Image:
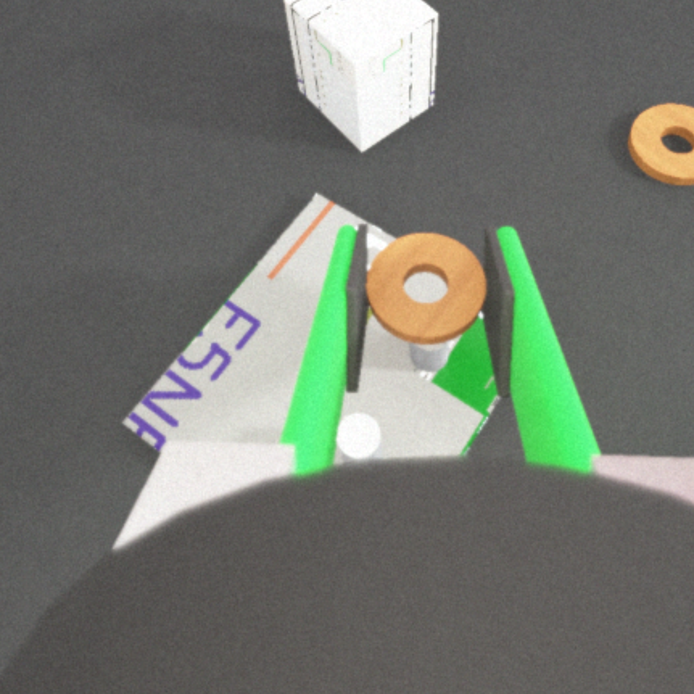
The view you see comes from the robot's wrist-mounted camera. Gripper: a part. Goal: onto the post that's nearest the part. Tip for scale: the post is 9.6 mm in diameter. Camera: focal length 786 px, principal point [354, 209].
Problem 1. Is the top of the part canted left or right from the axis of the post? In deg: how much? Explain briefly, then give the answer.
Lower end at [425, 291]
10 mm back along its center line: [426, 269]
If it were straight, that would be at [426, 271]
The difference has a component of 0.0 px right
At about 4.56 px/mm, that's 0.0 / 4.56 = 0.0 mm
Its top leans asin(0.0 / 10) = 0° that way
Answer: 0°

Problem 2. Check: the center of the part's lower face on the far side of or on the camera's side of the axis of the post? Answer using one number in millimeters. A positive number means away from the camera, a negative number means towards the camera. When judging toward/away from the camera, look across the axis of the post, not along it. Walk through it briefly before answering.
Lower end at [425, 291], post at [430, 331]
Gap along the axis ≈ 9.4 mm
Pushed straight on, it lands at [424, 308]
Its miss has a component of 22.2 px away from the camera
Scale that way ≈ 3.86 px/mm
Offset = 22.2 / 3.86 = 5.8 mm
Answer: 5.8

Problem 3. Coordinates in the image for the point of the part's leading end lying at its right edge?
[484, 296]

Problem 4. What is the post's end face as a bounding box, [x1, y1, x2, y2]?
[410, 313, 450, 350]

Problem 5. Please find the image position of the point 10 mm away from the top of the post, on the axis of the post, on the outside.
[431, 314]

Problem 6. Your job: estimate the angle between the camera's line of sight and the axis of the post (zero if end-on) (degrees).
23°

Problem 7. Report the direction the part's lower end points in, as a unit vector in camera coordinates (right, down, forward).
[0.05, 0.57, 0.82]
